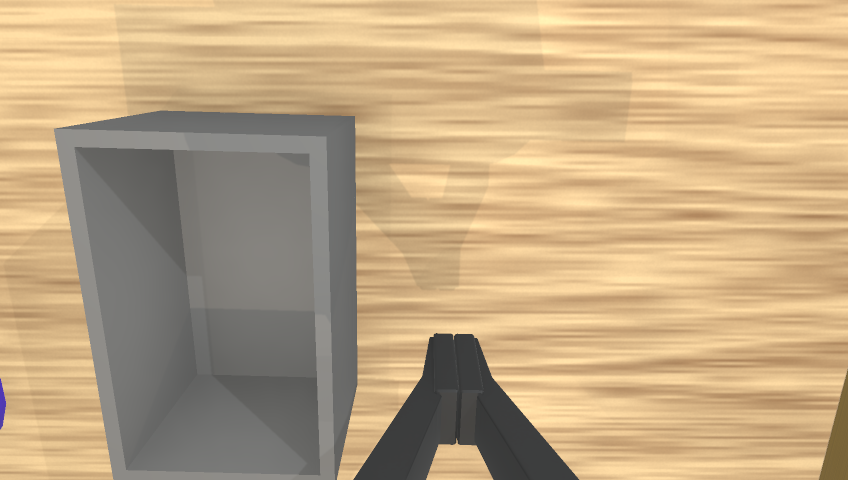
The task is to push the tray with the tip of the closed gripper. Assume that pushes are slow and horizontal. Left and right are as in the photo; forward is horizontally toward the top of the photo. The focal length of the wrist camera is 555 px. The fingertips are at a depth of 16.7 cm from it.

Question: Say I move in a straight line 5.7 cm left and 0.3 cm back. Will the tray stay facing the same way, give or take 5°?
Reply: No.

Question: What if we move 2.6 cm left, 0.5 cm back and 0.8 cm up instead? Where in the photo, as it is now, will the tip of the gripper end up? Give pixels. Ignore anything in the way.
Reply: (364, 386)

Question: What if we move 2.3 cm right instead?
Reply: (530, 357)

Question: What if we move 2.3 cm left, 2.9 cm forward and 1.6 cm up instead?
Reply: (368, 287)

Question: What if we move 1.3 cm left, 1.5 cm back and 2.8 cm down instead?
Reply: (413, 354)

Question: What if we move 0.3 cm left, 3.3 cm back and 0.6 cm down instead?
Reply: (440, 435)
